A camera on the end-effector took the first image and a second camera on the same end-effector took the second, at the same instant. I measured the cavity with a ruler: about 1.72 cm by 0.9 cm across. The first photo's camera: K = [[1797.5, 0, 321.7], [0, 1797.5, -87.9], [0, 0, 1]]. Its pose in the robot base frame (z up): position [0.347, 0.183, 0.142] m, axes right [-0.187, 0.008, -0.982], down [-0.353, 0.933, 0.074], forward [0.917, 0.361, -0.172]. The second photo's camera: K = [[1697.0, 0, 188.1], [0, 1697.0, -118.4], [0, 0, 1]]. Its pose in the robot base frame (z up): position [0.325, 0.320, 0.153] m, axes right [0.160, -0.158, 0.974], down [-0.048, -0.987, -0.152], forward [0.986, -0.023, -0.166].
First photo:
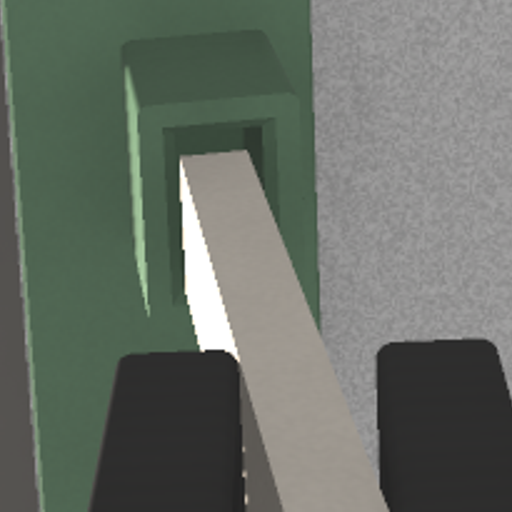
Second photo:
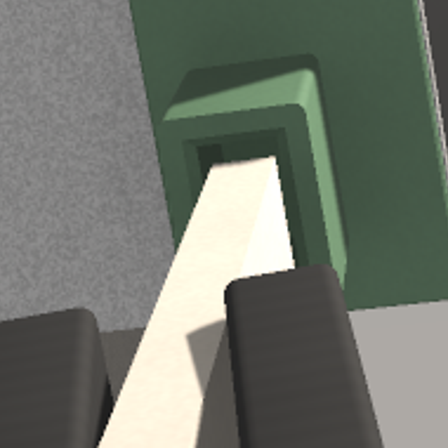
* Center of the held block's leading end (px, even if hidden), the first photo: [215, 218]
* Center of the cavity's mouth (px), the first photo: [223, 212]
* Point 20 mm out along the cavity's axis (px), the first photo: [252, 301]
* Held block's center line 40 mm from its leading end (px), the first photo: [280, 423]
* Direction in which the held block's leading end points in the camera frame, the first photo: [-0.19, -0.25, 0.95]
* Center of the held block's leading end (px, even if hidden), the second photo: [256, 223]
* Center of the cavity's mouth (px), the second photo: [248, 220]
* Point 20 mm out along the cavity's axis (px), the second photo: [226, 292]
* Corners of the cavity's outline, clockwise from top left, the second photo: [194, 150], [275, 139], [302, 289], [221, 298]
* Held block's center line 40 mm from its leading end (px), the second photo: [207, 390]
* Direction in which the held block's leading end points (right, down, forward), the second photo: [0.14, -0.16, 0.98]
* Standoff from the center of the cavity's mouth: 1.3 mm
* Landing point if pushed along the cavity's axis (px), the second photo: [257, 219]
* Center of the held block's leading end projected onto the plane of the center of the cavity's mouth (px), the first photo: [213, 213]
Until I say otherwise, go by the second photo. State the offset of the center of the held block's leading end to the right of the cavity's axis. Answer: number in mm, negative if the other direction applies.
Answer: +1.0
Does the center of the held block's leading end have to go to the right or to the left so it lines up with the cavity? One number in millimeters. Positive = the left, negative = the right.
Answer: +1.0
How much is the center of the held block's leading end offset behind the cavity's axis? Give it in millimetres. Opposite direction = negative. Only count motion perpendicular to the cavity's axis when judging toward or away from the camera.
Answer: -0.4
